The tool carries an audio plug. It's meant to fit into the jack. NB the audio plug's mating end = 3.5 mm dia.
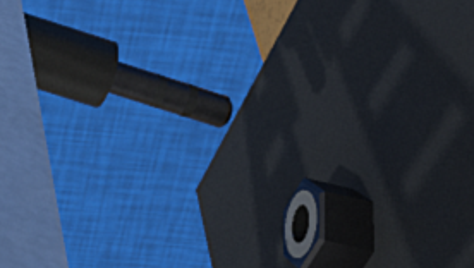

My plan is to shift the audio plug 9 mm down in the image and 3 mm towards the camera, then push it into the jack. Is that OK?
Not yet. Tilt the audio plug's rear end 4° down in the image, pivoting on its tip. Then make that move, and slide it straight in.
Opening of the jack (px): [300, 223]
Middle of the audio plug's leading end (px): [227, 113]
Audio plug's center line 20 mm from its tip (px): [51, 57]
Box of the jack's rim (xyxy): [291, 204, 309, 243]
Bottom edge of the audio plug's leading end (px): [224, 124]
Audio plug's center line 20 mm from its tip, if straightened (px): [48, 71]
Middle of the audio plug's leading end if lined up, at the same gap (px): [222, 206]
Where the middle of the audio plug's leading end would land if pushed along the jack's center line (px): [302, 130]
